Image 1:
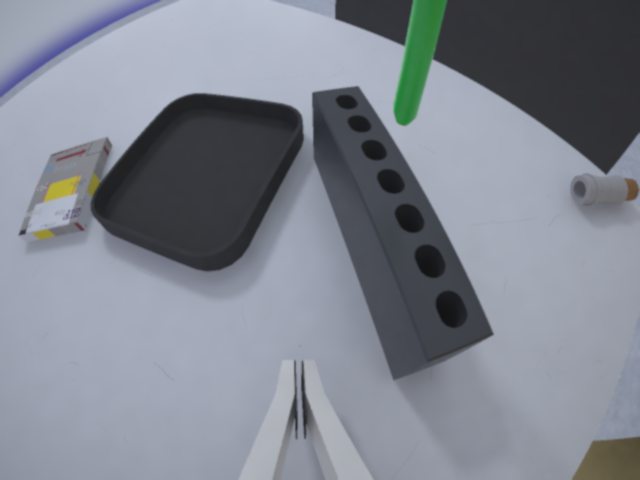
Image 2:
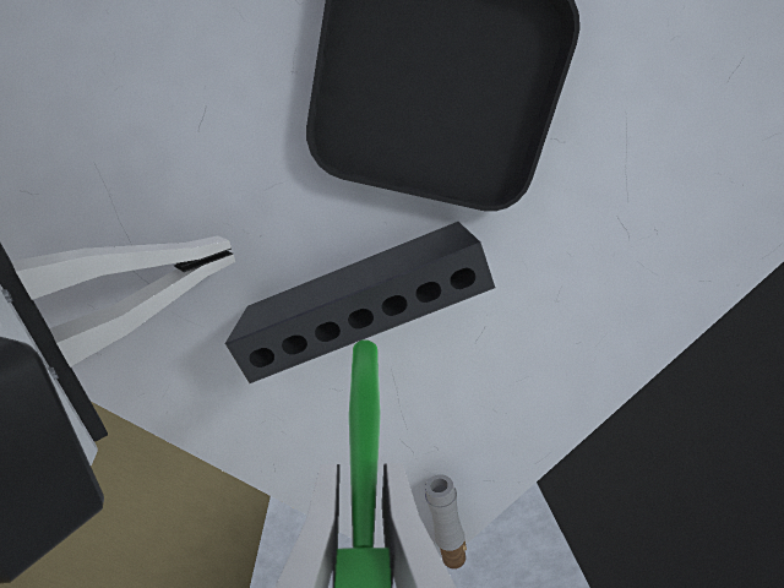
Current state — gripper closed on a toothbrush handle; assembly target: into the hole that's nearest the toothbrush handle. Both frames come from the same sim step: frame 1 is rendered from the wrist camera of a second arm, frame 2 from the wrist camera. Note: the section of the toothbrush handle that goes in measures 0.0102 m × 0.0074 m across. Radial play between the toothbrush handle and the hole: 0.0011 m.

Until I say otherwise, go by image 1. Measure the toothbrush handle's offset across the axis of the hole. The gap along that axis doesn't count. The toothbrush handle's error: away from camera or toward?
Away from the camera.

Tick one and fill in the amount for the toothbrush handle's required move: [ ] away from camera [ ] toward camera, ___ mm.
Toward camera, 1.3 mm

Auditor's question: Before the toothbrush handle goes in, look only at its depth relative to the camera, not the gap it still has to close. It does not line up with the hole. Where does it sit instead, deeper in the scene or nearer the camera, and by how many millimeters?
Deeper in the scene, 1.3 mm

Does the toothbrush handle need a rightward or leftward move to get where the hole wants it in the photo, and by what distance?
Rightward, 1.0 mm

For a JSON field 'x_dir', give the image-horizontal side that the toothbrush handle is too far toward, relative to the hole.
left

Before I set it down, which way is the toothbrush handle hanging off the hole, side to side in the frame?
Left

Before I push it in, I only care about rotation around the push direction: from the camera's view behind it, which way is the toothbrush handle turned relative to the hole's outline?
Clockwise
